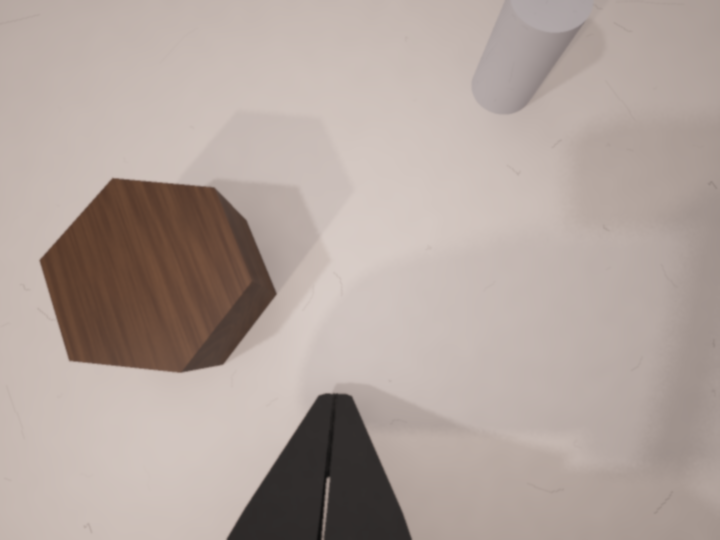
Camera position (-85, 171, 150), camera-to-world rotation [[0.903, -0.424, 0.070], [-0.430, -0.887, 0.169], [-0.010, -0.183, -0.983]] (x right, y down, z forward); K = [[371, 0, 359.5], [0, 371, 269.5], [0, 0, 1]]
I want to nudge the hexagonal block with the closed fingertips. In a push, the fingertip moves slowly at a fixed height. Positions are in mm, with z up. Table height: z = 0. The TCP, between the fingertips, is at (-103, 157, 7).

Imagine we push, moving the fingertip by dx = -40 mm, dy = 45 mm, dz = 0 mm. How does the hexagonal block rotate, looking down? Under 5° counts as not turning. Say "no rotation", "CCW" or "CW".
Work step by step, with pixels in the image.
The push goes from (335, 396) to (193, 332).
In the image, it goes mostly left.
The center of mass is at (172, 279). Projected to the push's height, it's at (186, 283).
The push's line passes below the center of mass.
Pushing left, below the center of mass, turns it clockwise.
Answer: CW

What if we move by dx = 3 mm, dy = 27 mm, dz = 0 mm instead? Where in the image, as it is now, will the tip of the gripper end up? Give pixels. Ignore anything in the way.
(312, 326)

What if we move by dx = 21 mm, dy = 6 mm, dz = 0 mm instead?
(379, 357)

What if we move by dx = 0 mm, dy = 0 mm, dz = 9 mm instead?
(333, 400)
